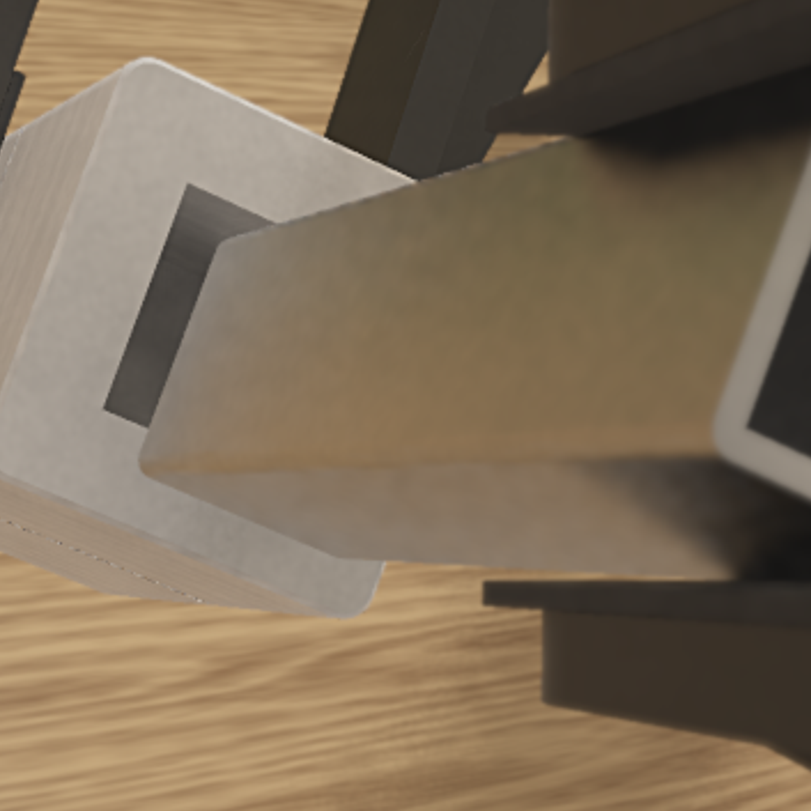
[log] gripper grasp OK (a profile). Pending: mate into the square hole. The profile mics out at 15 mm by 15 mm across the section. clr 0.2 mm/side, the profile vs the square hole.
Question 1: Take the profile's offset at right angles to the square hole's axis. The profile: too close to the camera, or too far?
Too close
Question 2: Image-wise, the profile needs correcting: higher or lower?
Higher
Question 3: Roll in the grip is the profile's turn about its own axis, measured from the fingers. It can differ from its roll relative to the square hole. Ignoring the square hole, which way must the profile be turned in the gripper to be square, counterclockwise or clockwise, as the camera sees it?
It must be turned counterclockwise in the gripper.
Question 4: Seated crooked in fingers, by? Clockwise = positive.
+21°
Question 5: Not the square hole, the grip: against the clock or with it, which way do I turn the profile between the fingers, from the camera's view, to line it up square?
against
